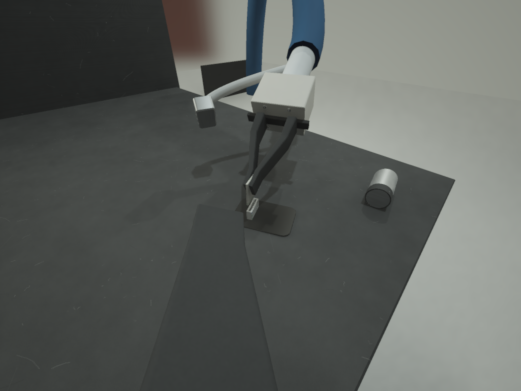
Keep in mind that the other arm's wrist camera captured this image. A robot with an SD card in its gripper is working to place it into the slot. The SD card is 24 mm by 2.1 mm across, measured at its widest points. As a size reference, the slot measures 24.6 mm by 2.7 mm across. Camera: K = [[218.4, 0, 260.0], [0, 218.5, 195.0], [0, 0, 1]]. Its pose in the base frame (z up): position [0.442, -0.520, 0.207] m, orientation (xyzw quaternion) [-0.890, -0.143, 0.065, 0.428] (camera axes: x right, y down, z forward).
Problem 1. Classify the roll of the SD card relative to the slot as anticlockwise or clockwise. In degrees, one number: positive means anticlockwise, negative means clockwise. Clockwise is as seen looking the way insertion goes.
-3
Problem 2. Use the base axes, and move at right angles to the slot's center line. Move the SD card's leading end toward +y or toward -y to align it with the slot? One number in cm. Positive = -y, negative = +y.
-0.69
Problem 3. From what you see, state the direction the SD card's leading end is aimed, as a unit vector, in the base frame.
[-0.01, 0.02, -1.00]
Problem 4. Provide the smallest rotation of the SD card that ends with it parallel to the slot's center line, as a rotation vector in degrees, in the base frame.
[-1, -1, 0]
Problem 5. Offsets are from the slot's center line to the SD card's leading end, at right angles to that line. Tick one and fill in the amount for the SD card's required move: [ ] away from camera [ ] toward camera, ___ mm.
Away from camera, 6.7 mm
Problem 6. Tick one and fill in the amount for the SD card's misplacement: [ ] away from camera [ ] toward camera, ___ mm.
Toward camera, 6.7 mm
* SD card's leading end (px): (251, 199)
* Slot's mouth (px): (252, 204)
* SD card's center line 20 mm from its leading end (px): (250, 186)
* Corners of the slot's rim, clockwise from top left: (254, 198), (256, 199), (250, 210), (248, 210)
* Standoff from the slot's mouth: 1.48 cm
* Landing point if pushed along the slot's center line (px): (251, 208)
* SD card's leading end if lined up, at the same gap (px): (252, 196)
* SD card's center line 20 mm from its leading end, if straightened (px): (250, 186)
